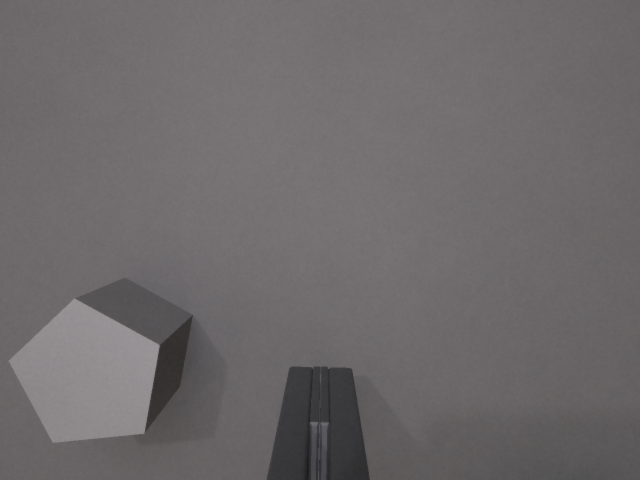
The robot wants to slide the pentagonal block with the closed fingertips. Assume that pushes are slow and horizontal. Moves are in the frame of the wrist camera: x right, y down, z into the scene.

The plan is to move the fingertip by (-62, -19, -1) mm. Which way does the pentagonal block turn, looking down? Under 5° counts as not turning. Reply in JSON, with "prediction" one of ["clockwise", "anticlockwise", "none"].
{"prediction": "anticlockwise"}
